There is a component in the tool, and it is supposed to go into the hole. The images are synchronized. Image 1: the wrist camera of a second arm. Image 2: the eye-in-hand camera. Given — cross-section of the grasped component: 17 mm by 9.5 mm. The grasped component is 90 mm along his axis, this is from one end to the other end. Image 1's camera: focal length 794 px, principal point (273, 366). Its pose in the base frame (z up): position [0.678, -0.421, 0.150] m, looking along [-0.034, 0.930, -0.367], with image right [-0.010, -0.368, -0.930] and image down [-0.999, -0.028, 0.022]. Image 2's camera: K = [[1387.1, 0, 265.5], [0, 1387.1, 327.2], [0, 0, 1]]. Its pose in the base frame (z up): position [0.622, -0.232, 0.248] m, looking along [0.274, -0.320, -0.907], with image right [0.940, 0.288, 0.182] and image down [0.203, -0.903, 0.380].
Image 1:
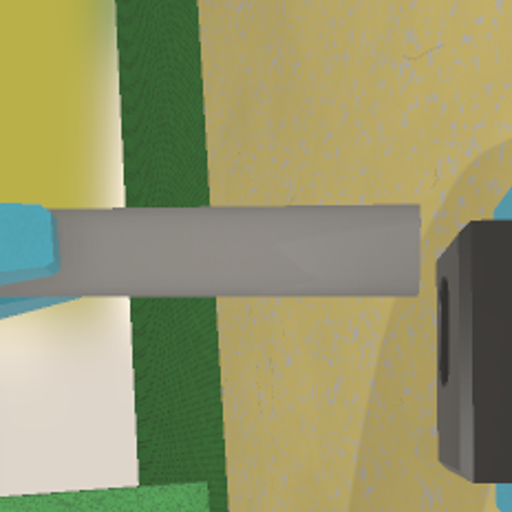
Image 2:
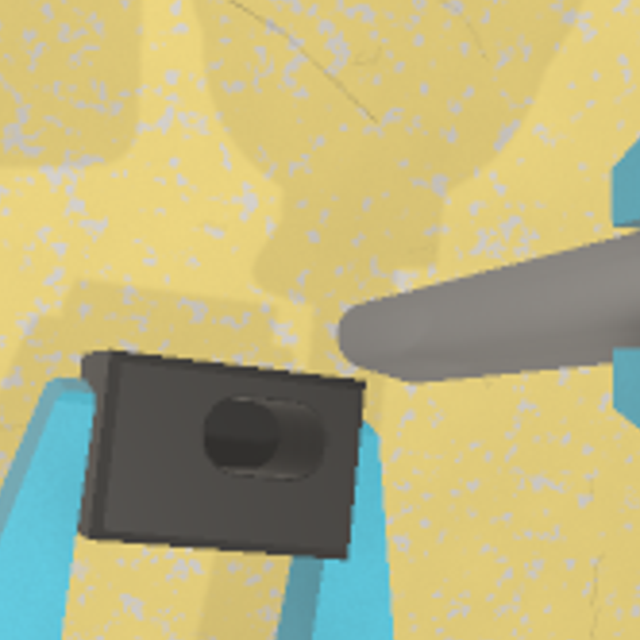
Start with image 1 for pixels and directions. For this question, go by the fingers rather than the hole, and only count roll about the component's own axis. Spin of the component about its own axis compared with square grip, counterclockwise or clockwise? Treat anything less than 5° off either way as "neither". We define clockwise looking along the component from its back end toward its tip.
clockwise
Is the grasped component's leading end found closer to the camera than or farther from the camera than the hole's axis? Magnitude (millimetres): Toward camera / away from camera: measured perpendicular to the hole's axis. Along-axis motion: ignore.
farther, 17.6 mm
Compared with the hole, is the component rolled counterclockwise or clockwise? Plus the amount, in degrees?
clockwise, 10°
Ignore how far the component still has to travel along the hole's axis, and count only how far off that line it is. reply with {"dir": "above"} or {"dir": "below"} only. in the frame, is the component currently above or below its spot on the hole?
{"dir": "above"}
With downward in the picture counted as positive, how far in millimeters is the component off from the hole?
-14.2 mm
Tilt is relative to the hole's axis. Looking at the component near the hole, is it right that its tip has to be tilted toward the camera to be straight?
No
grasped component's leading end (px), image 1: (418, 250)
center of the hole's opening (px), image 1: (443, 331)
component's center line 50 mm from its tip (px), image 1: (155, 252)
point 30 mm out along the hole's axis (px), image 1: (263, 332)
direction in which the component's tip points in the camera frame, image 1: [0.99, 0.01, -0.11]
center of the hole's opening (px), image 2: (266, 438)
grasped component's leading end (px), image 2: (391, 343)
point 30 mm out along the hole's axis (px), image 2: (339, 447)
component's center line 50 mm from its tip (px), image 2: (570, 311)
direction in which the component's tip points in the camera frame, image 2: [-0.31, 0.08, 0.95]
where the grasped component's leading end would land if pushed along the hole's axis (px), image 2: (385, 343)
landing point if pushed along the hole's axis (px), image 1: (430, 250)
